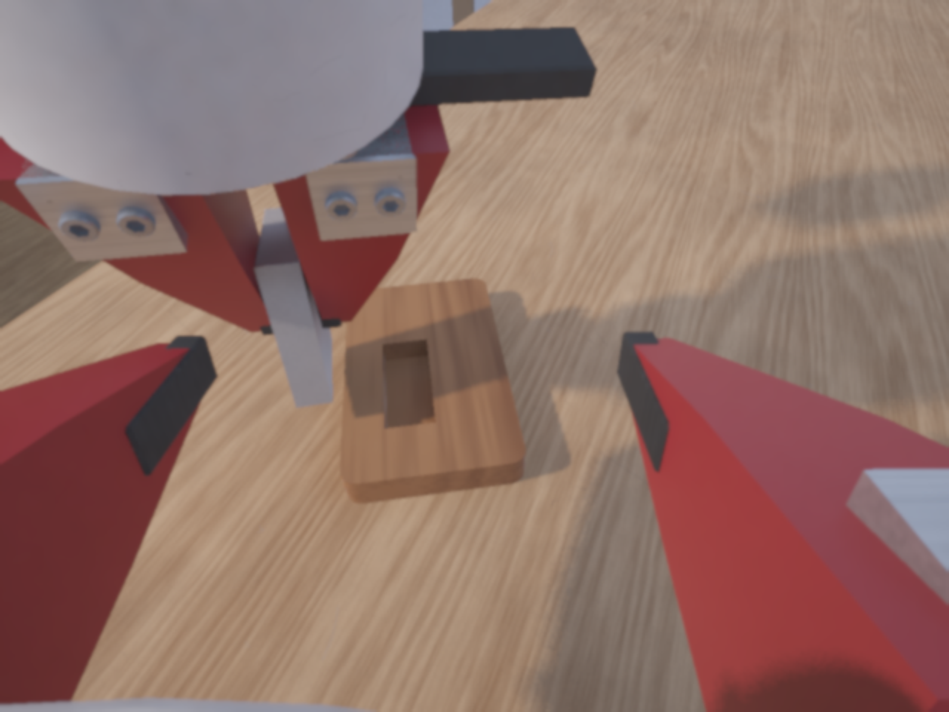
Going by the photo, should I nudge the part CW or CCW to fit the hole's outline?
Nudge it 4° CW.
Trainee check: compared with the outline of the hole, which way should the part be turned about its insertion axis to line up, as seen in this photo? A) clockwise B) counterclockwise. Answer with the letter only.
A
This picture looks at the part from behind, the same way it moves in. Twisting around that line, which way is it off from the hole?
Counterclockwise.
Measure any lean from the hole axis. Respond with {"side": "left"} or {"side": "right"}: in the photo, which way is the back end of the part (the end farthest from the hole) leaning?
{"side": "right"}
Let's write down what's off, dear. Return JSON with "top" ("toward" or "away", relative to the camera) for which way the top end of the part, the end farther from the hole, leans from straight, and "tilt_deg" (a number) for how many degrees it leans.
{"top": "away", "tilt_deg": 5}
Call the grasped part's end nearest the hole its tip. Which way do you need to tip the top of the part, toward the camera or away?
toward
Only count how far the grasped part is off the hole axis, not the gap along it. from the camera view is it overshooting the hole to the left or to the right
to the left
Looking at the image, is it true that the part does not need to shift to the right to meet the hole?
No
